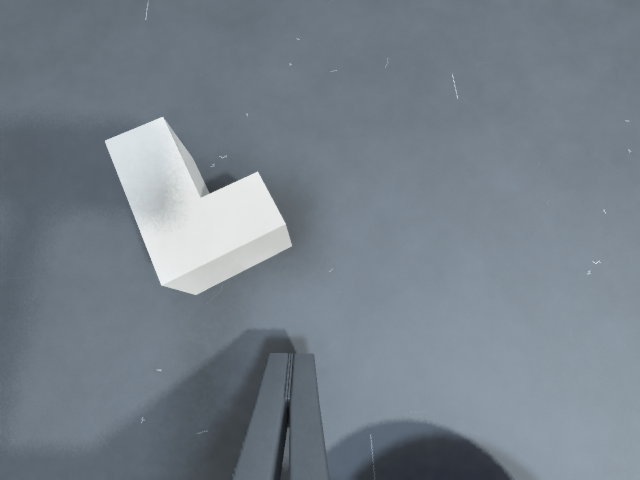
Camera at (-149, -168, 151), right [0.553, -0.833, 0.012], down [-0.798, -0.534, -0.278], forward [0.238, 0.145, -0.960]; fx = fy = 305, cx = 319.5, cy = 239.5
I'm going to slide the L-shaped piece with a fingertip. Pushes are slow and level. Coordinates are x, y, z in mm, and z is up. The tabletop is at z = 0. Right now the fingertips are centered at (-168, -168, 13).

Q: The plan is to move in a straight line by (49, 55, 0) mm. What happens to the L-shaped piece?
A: It slides, and turns counterclockwise by about 30° (seen from above).

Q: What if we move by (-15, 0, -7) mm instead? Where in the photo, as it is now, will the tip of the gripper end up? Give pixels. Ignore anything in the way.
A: (273, 398)

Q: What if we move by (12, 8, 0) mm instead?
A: (292, 331)

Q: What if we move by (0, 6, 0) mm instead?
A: (280, 360)

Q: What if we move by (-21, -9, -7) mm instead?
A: (281, 423)
